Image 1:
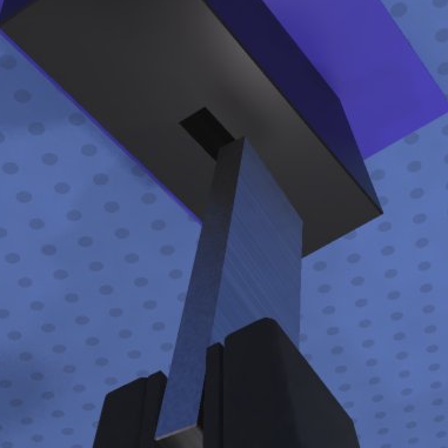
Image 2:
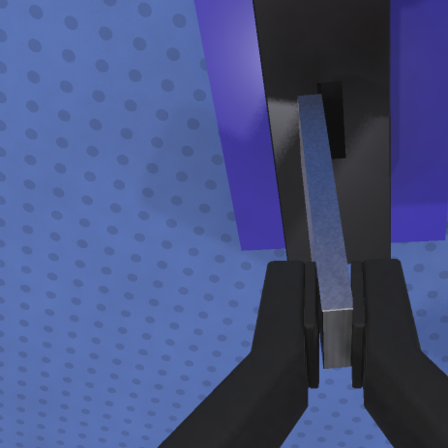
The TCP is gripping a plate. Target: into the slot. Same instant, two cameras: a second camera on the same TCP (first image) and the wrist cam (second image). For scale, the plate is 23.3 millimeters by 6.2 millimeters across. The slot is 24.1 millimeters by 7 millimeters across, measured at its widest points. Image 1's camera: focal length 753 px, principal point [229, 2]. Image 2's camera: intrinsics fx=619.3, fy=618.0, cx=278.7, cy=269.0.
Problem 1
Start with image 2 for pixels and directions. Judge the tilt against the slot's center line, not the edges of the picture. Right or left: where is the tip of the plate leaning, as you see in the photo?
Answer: left

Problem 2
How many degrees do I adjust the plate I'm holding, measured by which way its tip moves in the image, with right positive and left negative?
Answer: 6.5°

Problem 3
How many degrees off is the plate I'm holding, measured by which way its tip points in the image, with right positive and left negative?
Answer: -6.5°

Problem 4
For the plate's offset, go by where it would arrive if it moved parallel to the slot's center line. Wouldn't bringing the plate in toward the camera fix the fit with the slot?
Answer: No

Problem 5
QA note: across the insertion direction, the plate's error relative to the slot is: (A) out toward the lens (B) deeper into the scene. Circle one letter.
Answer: A

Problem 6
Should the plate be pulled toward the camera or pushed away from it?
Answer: pushed

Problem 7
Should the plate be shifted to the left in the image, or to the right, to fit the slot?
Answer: It should be shifted to the right.

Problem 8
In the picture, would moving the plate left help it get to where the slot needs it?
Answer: No

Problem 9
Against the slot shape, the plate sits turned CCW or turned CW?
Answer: CW

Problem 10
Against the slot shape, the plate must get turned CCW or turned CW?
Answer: CCW

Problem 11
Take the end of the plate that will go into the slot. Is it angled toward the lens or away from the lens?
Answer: Toward the lens
